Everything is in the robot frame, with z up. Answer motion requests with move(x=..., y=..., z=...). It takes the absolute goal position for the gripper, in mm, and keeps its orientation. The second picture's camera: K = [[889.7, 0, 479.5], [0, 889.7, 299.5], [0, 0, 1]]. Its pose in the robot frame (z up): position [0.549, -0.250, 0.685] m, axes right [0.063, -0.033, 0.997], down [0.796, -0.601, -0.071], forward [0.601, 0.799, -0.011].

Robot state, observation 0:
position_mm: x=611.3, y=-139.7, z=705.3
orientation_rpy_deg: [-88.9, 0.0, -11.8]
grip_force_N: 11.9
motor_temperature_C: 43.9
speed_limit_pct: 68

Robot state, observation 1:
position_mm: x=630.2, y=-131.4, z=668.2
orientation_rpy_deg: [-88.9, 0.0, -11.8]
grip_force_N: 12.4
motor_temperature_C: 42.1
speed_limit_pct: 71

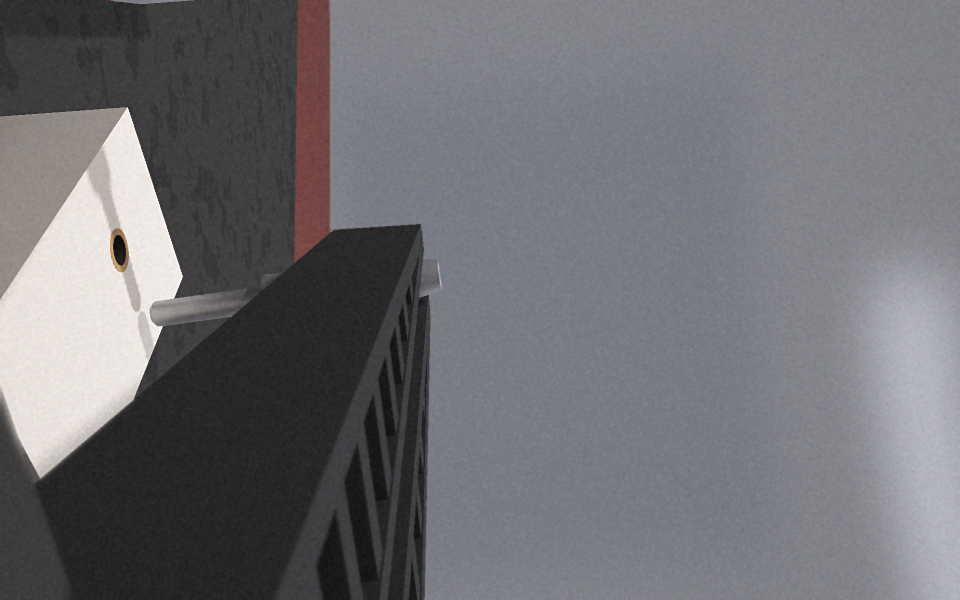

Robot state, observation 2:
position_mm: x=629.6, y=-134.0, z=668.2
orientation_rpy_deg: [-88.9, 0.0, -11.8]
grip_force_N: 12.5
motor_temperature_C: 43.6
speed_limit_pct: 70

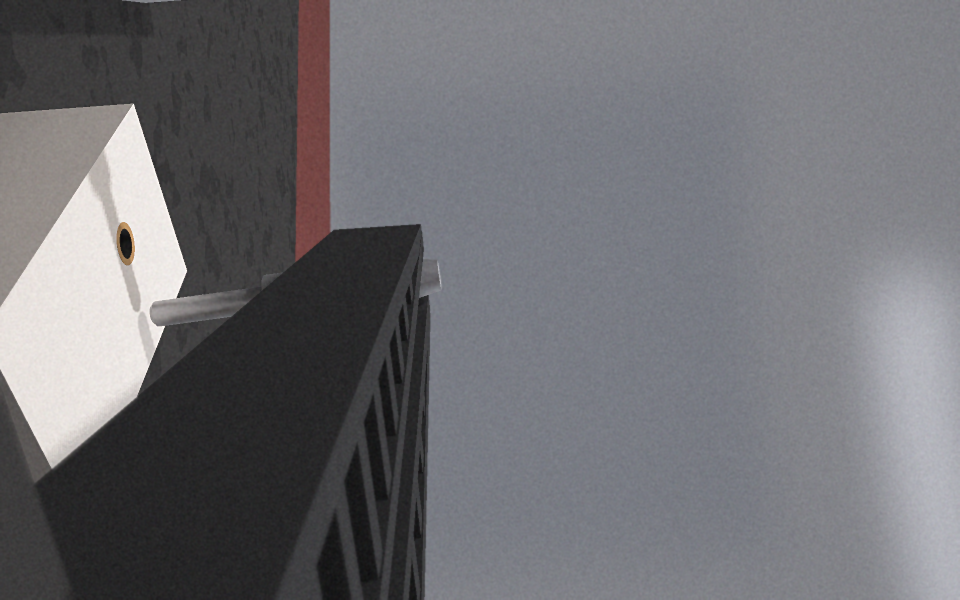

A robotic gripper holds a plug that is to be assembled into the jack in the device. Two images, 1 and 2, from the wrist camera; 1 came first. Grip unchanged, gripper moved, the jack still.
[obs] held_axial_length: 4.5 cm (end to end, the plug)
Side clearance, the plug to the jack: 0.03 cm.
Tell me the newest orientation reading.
[-88.9, 0.0, -11.8]
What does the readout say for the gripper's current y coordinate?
-134.0 mm
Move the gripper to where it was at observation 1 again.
move(x=630.2, y=-131.4, z=668.2)
